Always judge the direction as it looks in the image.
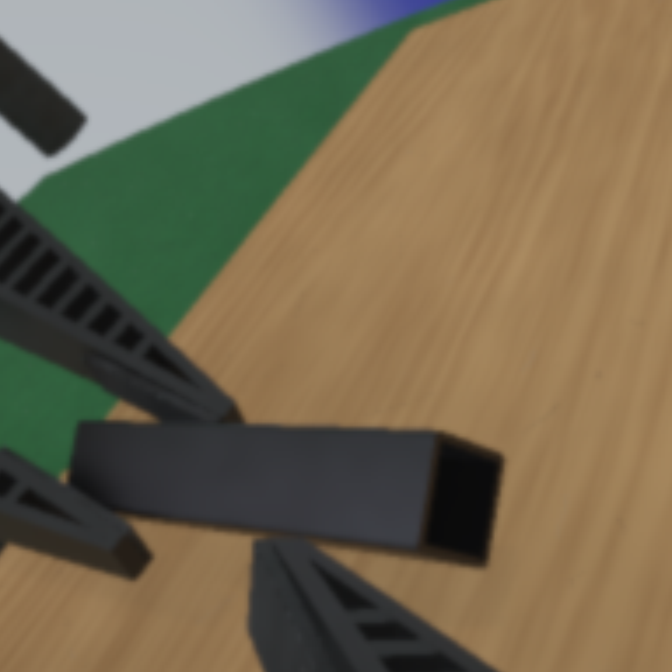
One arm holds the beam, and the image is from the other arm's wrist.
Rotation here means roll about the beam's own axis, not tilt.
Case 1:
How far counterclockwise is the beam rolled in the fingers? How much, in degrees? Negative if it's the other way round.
29
